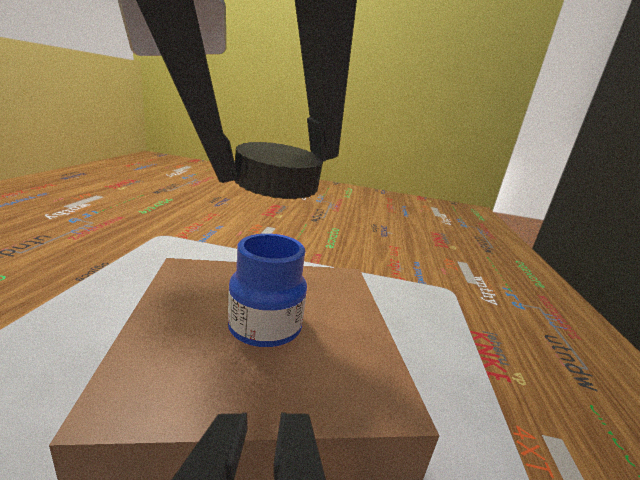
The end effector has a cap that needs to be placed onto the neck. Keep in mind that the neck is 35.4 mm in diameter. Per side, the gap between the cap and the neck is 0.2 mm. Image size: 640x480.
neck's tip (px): (272, 246)
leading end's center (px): (276, 182)
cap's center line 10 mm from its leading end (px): (279, 162)
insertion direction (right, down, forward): [-0.13, 0.91, 0.38]
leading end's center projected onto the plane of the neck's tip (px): (271, 244)

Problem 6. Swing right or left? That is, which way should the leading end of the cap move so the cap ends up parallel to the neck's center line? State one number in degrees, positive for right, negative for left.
2.4

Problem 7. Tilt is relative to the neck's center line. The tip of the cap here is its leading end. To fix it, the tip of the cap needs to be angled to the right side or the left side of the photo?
It needs to be angled to the right side.

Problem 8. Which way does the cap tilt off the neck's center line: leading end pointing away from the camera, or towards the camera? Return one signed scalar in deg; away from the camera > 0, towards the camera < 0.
5.0

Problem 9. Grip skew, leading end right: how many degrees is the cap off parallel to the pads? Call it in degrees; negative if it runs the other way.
-15.7
